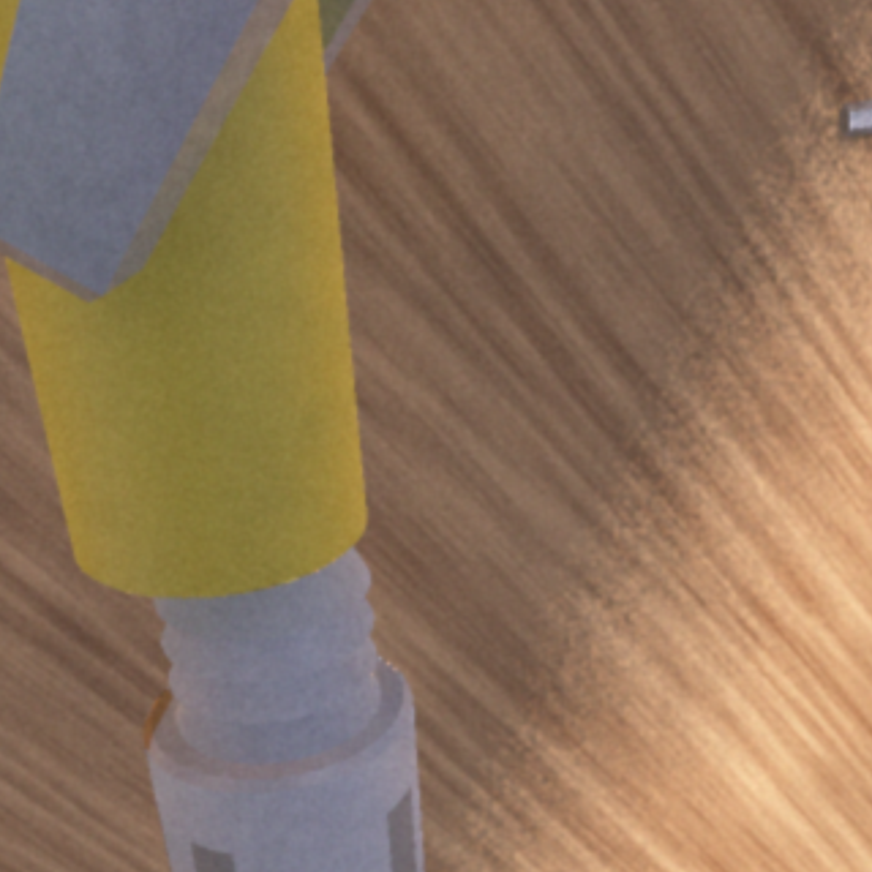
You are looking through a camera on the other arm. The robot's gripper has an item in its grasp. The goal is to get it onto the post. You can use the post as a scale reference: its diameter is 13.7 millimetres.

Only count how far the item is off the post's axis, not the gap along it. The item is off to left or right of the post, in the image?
Left
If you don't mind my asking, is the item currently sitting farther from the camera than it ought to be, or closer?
closer
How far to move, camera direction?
1.4 mm away from the camera.
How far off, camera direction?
1.4 mm too close to the camera.
